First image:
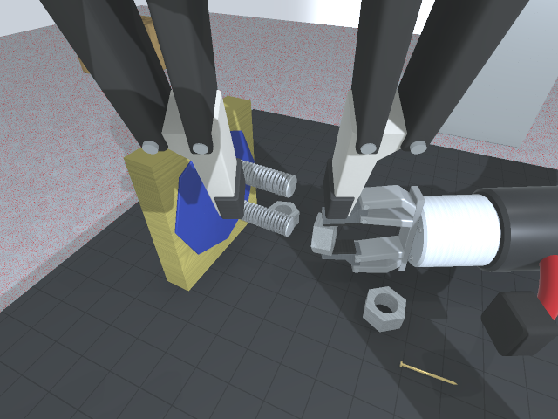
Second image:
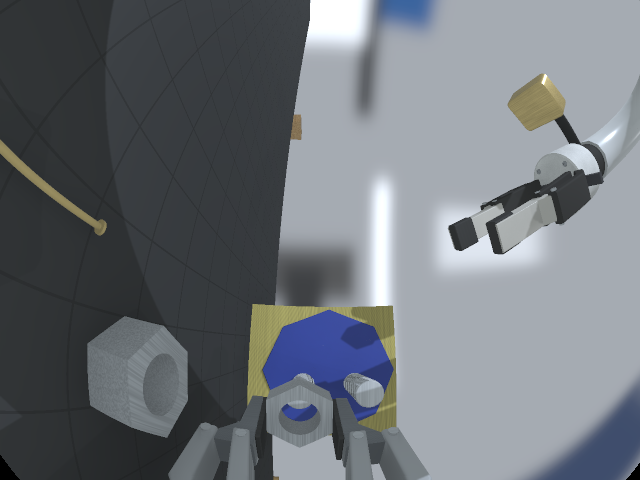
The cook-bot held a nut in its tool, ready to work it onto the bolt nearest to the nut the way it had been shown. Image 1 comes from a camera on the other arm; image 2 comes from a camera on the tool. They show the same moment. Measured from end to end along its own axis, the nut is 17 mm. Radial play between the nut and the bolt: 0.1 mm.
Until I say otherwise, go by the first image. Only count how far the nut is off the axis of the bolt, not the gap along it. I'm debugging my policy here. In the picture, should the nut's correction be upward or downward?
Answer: Downward
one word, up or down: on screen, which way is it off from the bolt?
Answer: up
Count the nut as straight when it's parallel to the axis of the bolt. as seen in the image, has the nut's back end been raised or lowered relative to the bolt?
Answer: it's been raised.
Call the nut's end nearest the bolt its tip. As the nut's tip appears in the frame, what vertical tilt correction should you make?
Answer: Tip tilted up
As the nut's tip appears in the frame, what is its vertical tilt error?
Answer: Tip tilted down
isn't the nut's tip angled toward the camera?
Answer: yes
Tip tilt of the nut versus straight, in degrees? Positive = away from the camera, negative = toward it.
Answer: -4°
